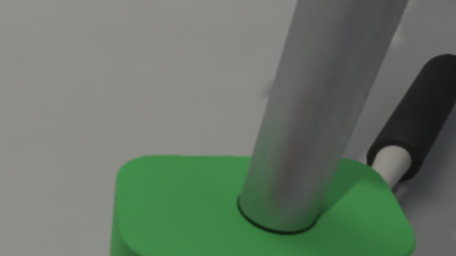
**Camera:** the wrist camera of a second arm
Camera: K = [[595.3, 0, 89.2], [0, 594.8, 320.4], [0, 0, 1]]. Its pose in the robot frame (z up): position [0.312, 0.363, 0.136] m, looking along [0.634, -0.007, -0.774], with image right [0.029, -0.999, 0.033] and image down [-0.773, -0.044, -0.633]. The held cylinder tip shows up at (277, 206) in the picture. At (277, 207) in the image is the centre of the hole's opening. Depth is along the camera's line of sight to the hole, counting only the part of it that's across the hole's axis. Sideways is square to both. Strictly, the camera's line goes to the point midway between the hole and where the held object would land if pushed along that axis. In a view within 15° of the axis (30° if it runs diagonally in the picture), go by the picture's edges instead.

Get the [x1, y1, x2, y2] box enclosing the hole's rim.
[237, 182, 318, 235]
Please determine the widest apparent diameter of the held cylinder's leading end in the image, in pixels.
79 px
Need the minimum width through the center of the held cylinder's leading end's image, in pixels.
45 px
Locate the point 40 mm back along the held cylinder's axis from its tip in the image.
(341, 27)
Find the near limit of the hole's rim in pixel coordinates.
(268, 232)
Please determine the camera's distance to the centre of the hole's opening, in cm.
14.7 cm
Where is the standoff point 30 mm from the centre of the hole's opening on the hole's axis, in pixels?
(320, 86)
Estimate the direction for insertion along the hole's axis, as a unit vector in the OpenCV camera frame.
[-0.03, 0.63, 0.77]
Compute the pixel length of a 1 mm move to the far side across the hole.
2.7
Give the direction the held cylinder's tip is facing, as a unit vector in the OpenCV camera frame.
[-0.05, 0.66, 0.75]
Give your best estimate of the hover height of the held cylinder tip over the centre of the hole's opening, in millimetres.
0.6 mm
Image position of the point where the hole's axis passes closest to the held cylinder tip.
(278, 205)
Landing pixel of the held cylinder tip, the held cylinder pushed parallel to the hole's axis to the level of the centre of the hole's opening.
(276, 208)
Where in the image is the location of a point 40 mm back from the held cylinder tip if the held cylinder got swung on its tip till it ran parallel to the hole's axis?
(339, 31)
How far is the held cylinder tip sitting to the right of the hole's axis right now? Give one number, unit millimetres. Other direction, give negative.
-0.1
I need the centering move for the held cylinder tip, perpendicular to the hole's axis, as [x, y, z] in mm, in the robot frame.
[0.1, -0.2, 0.0]
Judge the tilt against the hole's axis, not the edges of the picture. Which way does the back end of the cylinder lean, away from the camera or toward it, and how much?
Away from the camera, 3 degrees.
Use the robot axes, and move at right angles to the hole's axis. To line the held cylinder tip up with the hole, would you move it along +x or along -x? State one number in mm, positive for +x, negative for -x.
0.1
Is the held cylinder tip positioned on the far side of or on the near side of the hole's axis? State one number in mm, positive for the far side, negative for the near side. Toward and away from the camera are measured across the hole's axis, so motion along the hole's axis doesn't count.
-0.2
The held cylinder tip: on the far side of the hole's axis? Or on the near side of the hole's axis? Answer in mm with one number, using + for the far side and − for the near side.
-0.2
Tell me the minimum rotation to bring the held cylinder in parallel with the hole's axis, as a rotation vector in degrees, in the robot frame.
[-1, -2, 0]
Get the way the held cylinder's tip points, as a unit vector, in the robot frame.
[-0.04, 0.02, -1.00]
